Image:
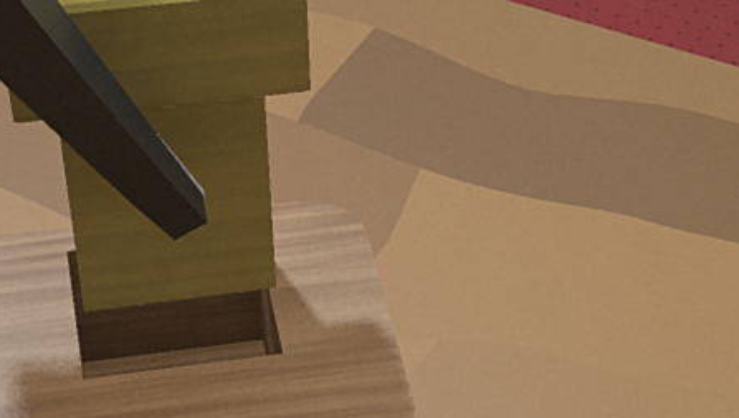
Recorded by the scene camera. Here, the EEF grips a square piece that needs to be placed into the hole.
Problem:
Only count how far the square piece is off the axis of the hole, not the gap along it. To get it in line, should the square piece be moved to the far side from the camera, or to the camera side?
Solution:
To the far side from the camera, 0.8 mm.
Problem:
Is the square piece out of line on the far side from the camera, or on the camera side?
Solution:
On the camera side, 0.8 mm.
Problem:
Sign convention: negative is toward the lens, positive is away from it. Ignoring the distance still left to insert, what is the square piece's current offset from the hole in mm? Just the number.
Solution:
-0.8
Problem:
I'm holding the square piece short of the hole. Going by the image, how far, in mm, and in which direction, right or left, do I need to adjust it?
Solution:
0.7 mm, left
